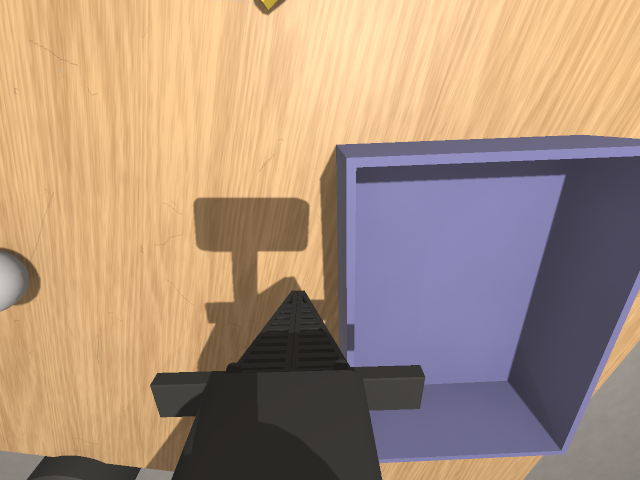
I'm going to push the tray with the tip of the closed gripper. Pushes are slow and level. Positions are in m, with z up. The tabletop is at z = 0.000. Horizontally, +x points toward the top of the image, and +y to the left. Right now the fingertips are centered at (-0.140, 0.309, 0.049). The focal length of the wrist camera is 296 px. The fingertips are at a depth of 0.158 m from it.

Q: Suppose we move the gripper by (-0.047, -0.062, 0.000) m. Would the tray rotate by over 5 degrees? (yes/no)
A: yes

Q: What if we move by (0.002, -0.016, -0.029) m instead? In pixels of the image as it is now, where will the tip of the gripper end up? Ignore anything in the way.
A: (326, 264)

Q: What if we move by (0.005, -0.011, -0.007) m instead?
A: (318, 278)

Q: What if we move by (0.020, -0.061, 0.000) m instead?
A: (417, 258)
